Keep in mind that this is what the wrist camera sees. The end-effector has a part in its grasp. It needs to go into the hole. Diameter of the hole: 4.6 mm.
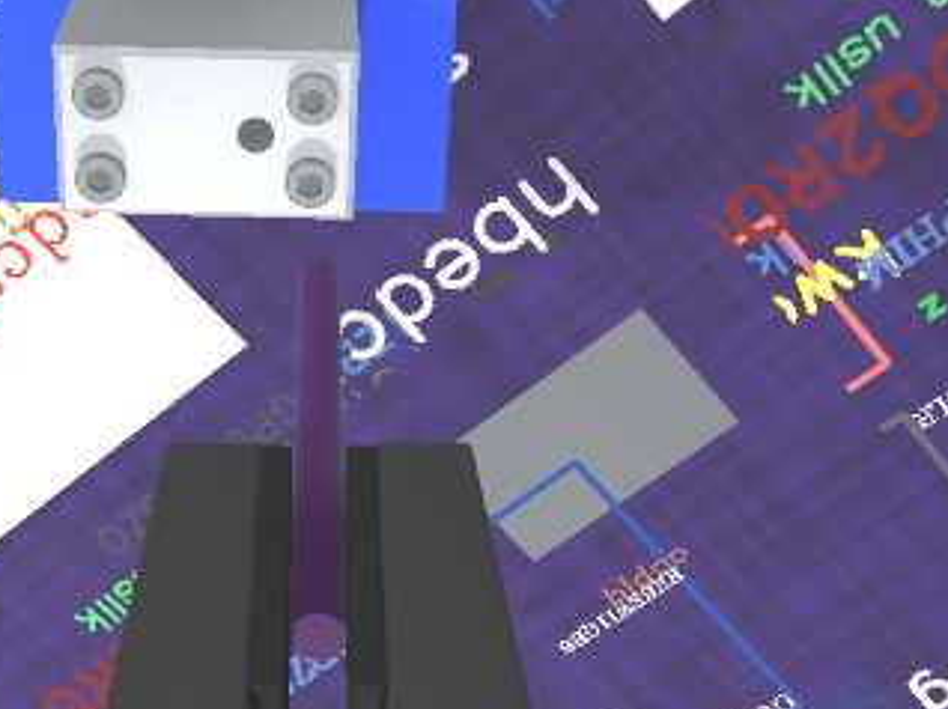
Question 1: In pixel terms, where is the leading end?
(319, 275)

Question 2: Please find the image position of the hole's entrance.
(255, 135)

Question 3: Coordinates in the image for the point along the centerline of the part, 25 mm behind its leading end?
(319, 385)

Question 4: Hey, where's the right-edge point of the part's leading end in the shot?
(339, 276)

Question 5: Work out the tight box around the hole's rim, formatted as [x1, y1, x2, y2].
[237, 117, 274, 153]

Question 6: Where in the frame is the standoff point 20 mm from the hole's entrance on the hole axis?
(250, 198)

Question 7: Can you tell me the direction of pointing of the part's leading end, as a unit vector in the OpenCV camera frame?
[0.01, -0.47, 0.88]

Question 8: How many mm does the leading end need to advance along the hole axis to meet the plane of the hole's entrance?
33.8 mm

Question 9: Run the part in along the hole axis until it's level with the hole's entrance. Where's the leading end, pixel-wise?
(319, 160)

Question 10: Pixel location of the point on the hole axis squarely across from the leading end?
(245, 247)

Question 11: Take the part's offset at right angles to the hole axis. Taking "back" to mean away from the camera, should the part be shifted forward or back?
forward

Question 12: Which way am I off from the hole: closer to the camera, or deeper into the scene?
Deeper into the scene.

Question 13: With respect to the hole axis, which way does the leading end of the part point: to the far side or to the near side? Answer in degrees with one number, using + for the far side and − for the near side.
0

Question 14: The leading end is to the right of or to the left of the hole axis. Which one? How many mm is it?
8.0 mm right
